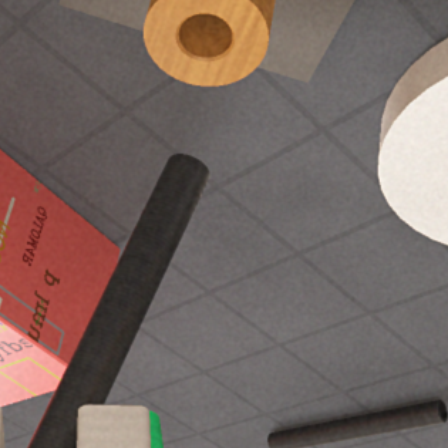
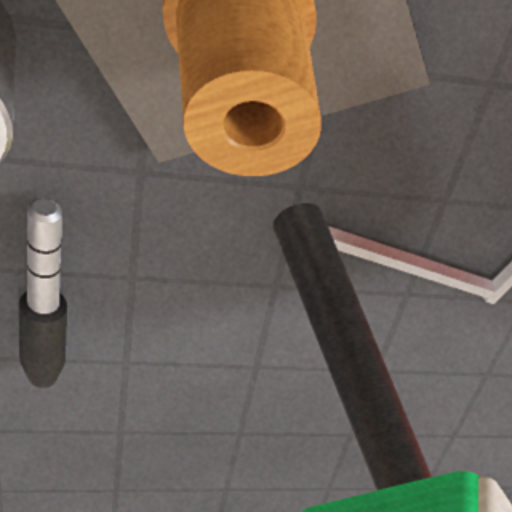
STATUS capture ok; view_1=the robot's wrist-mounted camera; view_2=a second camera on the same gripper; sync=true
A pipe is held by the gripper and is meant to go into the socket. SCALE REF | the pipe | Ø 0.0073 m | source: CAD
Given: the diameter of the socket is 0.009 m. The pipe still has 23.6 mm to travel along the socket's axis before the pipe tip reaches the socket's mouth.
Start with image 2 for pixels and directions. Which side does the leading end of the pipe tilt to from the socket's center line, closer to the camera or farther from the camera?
Closer
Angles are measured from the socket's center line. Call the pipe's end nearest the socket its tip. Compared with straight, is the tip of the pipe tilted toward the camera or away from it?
The tip is tilted 8° toward the camera.
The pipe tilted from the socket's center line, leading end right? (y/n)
No
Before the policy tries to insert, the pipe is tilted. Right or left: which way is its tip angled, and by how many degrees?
Left, 12 degrees
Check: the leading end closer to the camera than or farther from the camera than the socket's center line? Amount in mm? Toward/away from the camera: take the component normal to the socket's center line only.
4 mm closer
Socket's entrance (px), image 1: (205, 37)
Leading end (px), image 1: (188, 169)
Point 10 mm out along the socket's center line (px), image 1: (196, 79)
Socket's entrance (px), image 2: (253, 126)
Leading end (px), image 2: (297, 220)
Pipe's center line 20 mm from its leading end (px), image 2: (345, 338)
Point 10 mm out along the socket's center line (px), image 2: (258, 173)
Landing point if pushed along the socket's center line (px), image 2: (281, 103)
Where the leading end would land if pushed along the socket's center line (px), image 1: (209, 66)
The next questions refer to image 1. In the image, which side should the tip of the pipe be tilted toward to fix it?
Left
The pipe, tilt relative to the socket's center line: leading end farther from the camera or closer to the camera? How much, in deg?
8 degrees closer
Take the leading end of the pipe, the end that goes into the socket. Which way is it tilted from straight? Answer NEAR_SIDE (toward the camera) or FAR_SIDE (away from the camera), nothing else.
NEAR_SIDE
